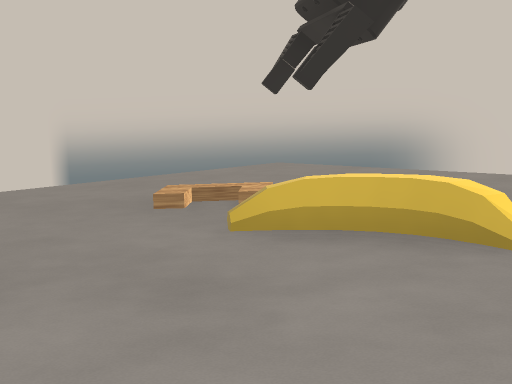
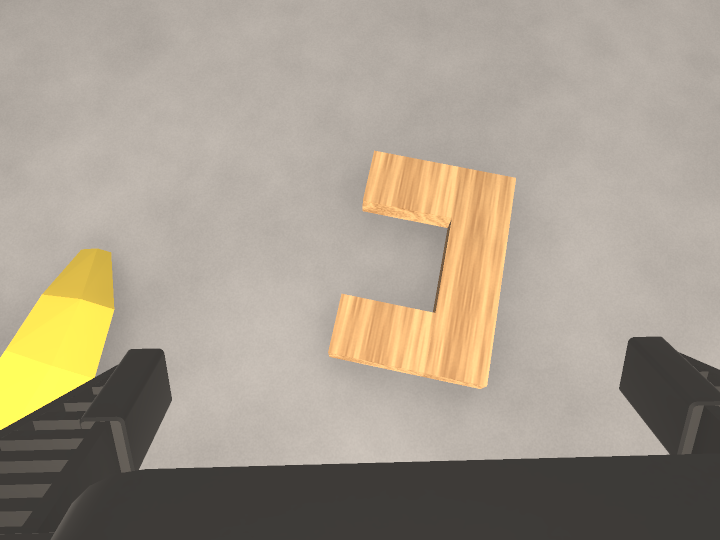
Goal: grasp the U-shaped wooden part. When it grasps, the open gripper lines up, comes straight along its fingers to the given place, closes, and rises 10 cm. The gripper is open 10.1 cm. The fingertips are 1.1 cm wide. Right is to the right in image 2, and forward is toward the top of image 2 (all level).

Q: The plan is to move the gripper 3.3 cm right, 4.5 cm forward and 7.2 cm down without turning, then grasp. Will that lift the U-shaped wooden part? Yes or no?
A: Yes

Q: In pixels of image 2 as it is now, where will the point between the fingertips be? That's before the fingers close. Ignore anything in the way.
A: (470, 271)

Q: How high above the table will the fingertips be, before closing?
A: 1.0 cm

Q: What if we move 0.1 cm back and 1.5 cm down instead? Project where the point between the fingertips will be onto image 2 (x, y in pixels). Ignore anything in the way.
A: (392, 379)

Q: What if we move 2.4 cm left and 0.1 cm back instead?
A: (288, 373)
